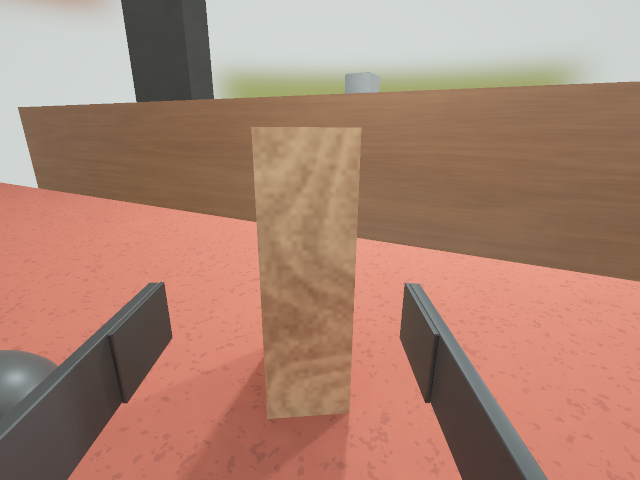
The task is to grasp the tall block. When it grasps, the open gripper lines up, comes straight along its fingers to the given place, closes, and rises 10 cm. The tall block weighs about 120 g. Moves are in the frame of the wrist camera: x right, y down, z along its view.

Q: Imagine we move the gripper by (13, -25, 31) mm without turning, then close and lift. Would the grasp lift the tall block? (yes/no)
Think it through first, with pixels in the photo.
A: Open fingertips: (234, 234) and (416, 235)
Their height above the table: 70 mm
Way in: clear.
The fingers overlap it by 26 mm from their tips.
Width at the pads: 36 mm
Once gripped, the pads press on it head-on.
Weight: about 120 g
Center of mass: (304, 265)
The pads can hold that.
Answer: yes

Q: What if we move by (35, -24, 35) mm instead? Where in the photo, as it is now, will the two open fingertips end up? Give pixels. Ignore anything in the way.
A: (287, 235) and (463, 236)

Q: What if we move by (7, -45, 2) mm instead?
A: (191, 171) and (420, 172)

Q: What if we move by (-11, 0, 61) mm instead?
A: (201, 285) and (351, 285)
